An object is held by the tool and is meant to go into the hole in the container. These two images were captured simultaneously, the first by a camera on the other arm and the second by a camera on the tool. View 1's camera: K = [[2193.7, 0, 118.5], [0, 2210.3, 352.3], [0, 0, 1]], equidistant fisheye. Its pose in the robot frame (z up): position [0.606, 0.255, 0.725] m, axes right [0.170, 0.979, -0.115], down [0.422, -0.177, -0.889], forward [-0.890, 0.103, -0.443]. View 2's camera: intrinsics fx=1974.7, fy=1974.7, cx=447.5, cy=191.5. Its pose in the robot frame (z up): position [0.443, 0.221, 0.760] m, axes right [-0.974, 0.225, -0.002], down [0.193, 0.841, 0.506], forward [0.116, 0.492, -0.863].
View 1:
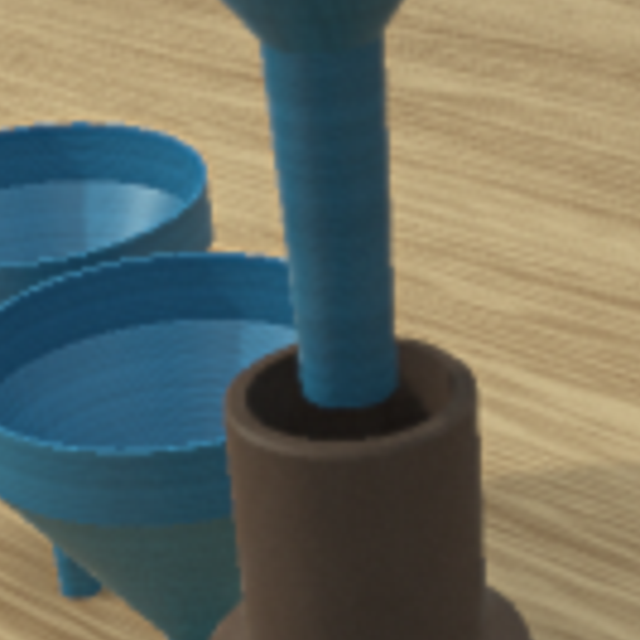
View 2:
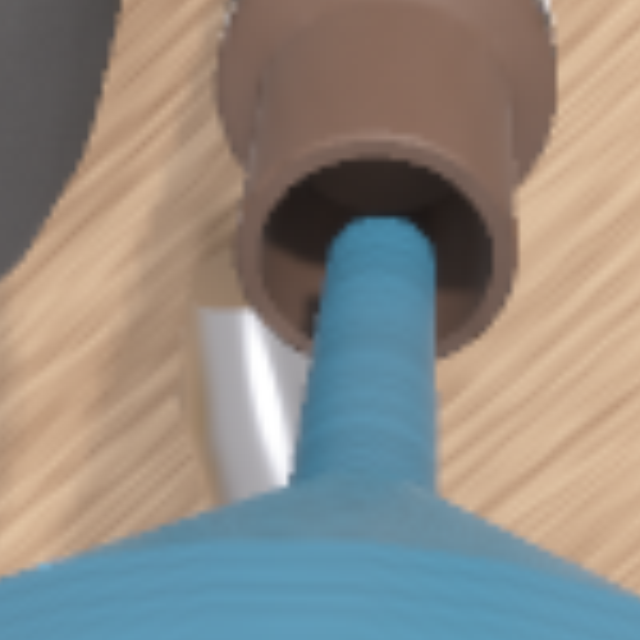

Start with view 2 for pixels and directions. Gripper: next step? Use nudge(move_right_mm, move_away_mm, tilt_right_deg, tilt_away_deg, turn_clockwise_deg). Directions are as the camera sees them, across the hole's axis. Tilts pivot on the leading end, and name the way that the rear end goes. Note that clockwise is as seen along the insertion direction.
nudge(-0.4, 0.0, 1, 0, 0)
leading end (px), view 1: (349, 384)
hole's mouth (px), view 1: (349, 389)
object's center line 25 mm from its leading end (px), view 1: (324, 69)
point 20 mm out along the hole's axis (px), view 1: (330, 138)
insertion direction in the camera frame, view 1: [0.11, 0.89, 0.44]
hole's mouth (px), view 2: (375, 259)
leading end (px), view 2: (381, 261)
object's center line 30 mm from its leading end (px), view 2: (358, 558)
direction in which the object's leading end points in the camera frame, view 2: [0.01, -0.50, 0.86]
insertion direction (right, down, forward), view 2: [0.00, -0.51, 0.86]
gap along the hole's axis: 0.2 mm
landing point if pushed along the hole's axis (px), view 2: (381, 260)
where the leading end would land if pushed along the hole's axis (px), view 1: (350, 387)
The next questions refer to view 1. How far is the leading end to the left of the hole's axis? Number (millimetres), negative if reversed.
0.0
